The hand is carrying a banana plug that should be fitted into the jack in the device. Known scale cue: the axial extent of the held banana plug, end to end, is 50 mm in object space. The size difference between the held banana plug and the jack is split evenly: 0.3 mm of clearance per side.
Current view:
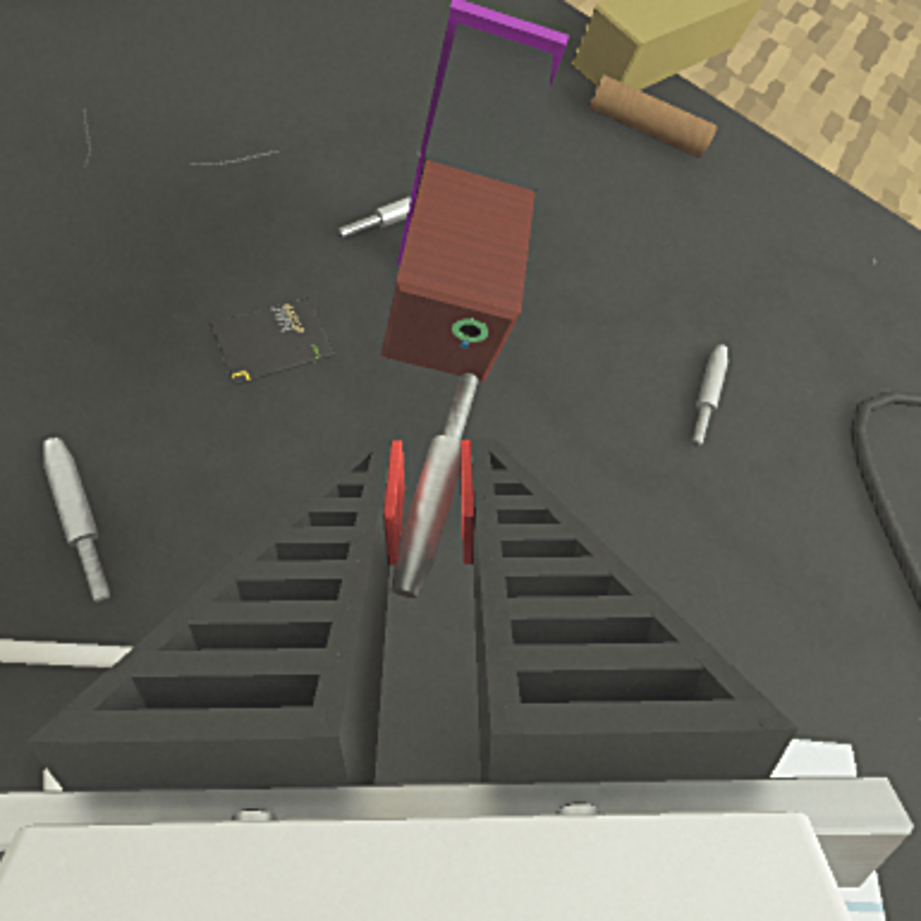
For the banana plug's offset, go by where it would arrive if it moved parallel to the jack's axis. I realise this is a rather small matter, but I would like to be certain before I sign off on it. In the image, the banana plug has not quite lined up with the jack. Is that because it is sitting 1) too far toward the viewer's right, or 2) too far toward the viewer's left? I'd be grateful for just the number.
1

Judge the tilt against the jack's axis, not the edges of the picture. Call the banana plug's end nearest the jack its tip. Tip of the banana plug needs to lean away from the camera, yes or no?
No

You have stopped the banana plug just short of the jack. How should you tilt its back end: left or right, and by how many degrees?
Right, 7°

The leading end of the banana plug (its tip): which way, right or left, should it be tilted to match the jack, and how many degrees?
Left, 7°

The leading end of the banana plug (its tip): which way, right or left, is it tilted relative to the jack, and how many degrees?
Right, 7°

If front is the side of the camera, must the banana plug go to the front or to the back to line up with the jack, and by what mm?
To the front, 13.7 mm.
